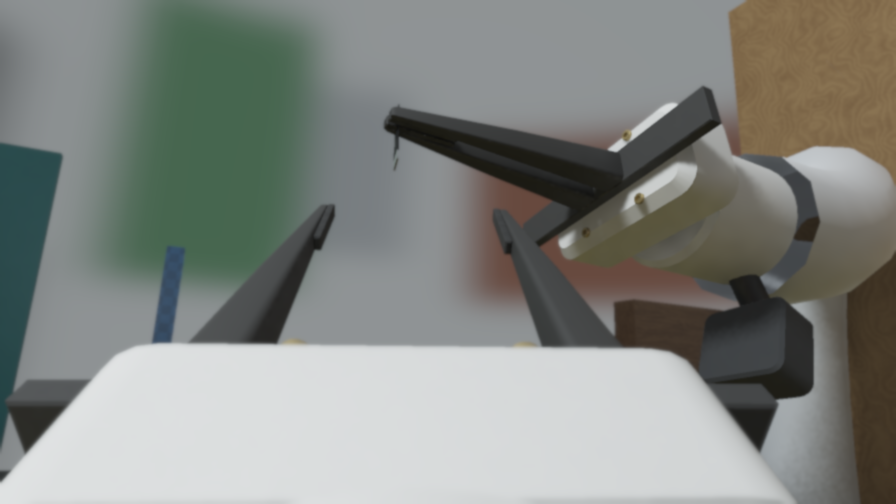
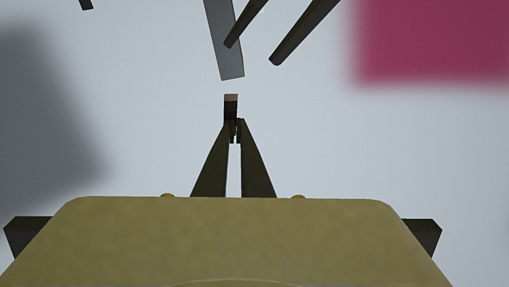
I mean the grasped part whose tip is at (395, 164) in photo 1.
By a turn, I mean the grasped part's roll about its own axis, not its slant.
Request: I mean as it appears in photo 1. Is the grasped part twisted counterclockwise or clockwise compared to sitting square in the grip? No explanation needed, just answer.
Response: Counterclockwise

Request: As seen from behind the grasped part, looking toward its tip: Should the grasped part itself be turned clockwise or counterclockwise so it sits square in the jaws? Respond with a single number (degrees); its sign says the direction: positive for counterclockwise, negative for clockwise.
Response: 12
